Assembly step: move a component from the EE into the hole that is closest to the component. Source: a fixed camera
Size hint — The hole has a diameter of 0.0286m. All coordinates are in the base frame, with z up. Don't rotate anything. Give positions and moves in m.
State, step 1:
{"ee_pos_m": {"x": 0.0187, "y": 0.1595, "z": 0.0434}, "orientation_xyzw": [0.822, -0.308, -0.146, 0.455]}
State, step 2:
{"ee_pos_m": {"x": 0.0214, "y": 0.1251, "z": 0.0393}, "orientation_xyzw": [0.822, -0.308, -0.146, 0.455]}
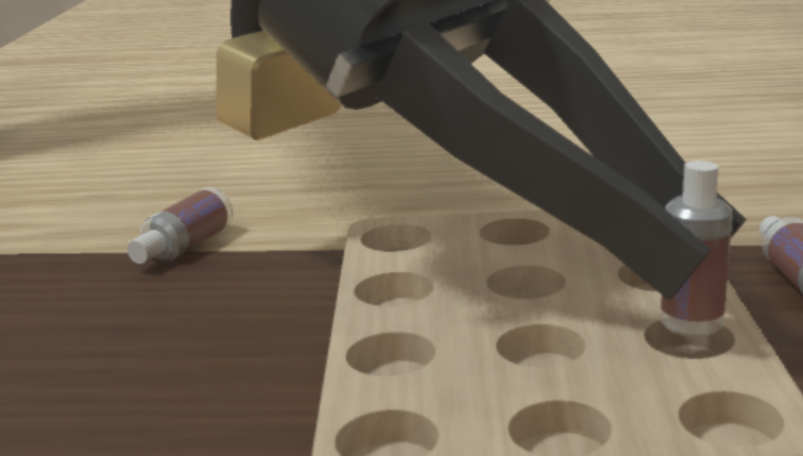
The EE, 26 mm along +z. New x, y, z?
{"x": 0.0214, "y": 0.1251, "z": 0.0653}
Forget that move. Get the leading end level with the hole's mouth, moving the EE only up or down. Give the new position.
{"x": 0.0214, "y": 0.1251, "z": 0.0359}
